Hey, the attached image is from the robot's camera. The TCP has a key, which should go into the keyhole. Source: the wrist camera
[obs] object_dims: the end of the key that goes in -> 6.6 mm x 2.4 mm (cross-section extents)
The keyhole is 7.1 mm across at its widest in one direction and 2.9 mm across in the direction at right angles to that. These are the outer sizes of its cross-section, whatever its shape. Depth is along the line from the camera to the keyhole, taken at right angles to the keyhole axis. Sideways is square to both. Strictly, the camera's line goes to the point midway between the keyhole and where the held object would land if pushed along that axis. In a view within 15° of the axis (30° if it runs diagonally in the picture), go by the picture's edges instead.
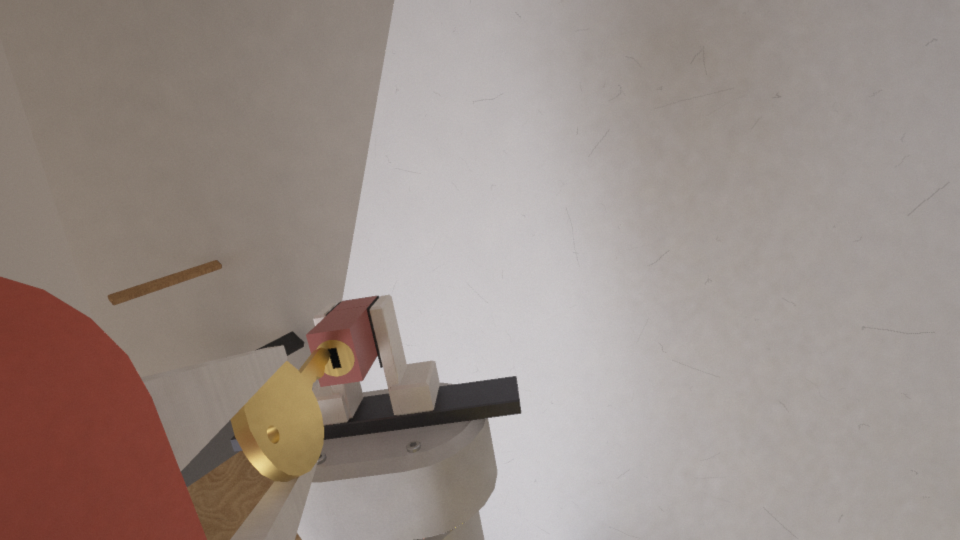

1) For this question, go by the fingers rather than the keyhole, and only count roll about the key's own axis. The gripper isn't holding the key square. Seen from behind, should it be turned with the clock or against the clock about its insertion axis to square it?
It should be turned with the clock.
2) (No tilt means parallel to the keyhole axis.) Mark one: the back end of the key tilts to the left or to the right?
right
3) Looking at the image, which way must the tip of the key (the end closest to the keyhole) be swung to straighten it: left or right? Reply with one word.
right
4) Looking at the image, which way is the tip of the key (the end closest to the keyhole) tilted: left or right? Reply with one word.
left
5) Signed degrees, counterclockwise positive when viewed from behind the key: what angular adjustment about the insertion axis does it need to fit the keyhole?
-16
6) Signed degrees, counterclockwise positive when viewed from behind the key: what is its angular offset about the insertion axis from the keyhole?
+16
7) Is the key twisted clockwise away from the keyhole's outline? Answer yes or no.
No
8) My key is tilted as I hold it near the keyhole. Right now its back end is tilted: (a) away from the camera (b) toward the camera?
b
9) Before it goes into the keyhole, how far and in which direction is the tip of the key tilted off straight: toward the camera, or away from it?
4° away from the camera
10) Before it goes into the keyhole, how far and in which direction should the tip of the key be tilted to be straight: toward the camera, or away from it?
4° toward the camera
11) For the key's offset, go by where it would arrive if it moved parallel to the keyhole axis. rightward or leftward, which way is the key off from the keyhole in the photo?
leftward
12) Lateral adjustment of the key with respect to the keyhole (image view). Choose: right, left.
Right
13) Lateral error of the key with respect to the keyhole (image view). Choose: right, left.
Left
